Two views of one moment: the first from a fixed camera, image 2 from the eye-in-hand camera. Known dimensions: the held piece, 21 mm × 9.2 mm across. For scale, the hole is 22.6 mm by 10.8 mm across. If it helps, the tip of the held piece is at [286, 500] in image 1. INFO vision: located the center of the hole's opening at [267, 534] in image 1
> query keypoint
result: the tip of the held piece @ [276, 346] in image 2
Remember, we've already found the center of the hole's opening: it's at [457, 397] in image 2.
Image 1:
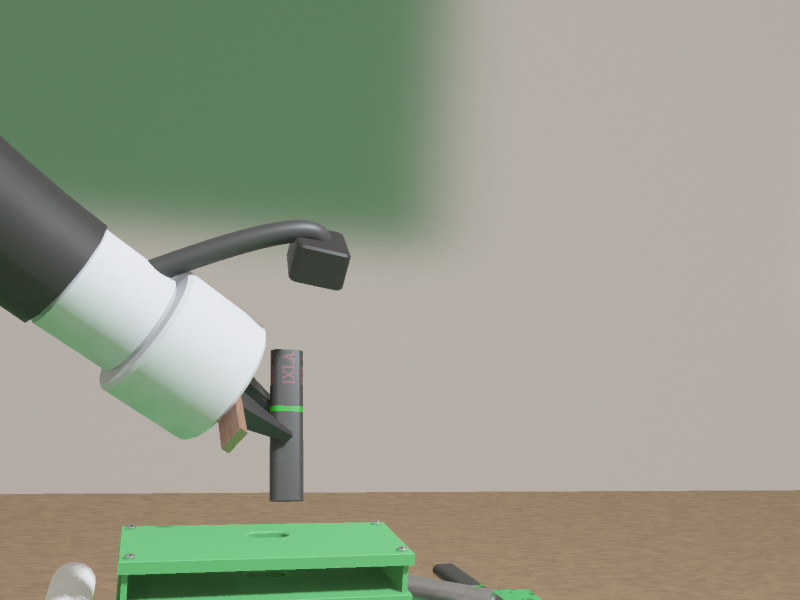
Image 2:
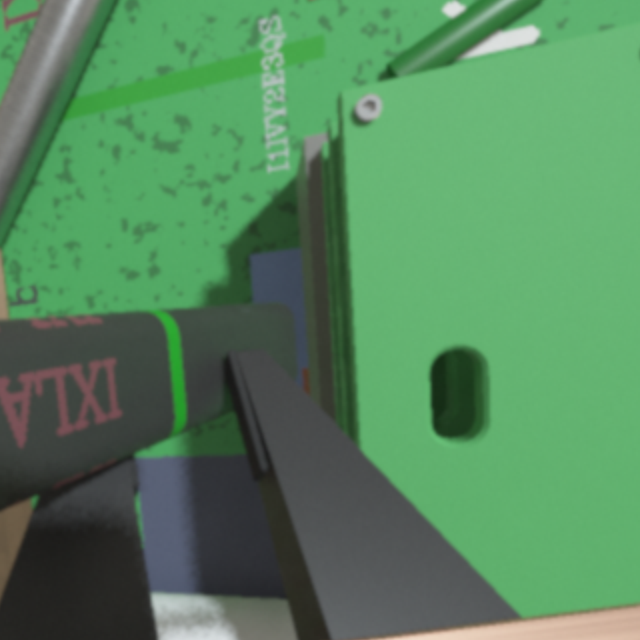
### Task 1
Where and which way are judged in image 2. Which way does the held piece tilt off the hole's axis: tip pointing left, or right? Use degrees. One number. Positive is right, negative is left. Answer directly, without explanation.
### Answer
20
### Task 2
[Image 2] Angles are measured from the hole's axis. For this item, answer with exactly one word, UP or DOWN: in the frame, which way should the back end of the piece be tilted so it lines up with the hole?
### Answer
UP
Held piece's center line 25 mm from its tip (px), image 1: [286, 459]
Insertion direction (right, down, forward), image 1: [-0.06, 1.00, 0.00]
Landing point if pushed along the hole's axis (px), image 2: [275, 344]
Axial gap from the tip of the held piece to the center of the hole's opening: 9 mm
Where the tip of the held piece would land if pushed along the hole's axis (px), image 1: [285, 515]
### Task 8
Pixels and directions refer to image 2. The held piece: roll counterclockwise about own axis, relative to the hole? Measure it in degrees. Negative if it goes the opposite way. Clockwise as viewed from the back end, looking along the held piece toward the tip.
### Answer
0
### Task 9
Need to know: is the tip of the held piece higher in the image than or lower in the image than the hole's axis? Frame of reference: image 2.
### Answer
Higher
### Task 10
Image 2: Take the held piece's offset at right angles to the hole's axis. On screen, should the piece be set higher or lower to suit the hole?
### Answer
lower
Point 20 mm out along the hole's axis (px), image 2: [491, 411]
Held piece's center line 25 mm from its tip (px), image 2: [233, 357]
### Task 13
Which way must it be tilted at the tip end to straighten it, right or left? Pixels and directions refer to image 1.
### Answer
left
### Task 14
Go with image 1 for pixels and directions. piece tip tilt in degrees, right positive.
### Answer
3
